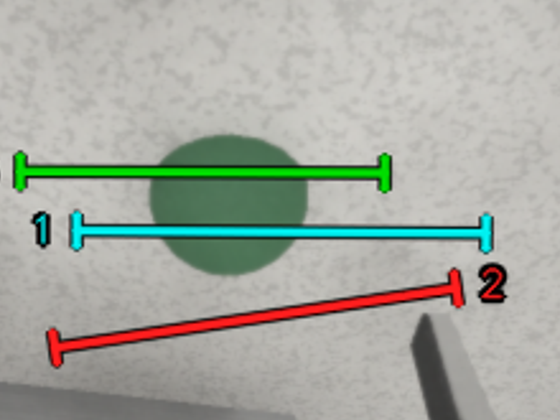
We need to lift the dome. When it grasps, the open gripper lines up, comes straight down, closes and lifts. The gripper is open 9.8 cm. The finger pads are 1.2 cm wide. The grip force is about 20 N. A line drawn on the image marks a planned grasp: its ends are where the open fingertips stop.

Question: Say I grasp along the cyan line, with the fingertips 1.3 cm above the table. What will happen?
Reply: It slips out of the fingers as they lift.
